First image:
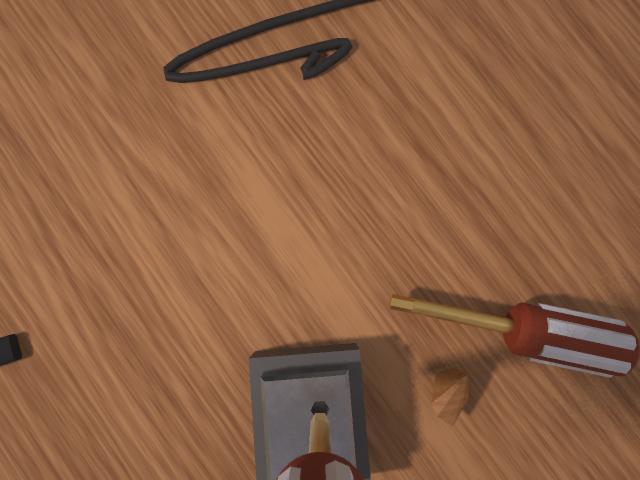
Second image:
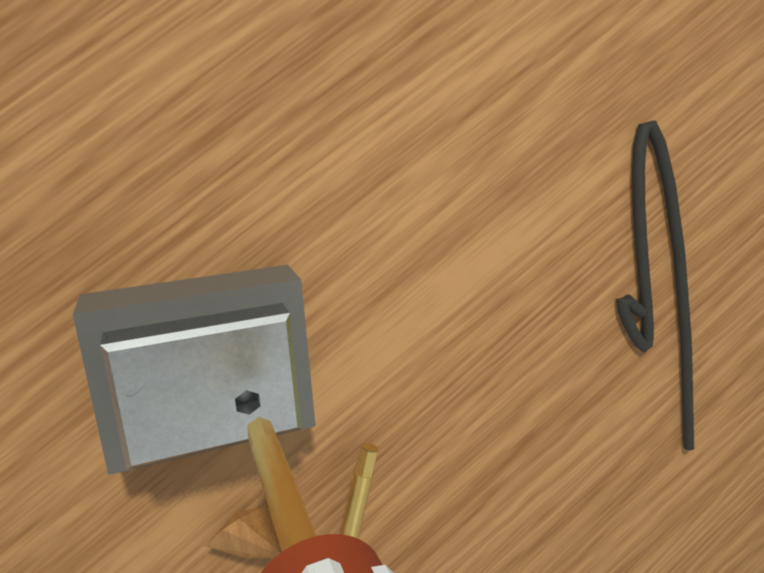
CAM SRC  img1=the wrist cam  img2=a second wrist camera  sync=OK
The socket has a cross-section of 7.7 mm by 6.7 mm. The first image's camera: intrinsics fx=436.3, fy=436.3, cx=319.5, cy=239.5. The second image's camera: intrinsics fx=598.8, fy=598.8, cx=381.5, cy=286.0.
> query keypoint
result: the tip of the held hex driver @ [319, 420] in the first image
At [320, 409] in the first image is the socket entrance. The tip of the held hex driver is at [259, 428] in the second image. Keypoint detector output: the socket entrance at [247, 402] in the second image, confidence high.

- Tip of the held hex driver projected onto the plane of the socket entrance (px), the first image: [319, 408]
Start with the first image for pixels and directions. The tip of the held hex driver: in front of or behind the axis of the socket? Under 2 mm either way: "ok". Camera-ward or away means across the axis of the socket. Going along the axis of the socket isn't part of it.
ok
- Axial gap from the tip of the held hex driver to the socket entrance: 15 mm
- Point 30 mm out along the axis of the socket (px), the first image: [320, 437]
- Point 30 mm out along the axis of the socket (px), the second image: [267, 459]
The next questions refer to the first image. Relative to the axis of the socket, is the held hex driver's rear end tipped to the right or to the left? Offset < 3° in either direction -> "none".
none
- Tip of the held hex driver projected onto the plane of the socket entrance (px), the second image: [249, 402]
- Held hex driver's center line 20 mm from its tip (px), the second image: [273, 470]
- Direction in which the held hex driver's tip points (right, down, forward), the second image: [-0.35, -0.26, 0.90]
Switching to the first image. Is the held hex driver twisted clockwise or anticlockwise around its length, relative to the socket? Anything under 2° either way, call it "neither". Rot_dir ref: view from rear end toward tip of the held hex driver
Clockwise
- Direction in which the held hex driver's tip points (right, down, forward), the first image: [0.00, 0.08, 1.00]
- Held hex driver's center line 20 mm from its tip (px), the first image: [319, 441]
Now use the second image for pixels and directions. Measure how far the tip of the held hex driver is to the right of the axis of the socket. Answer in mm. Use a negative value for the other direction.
1
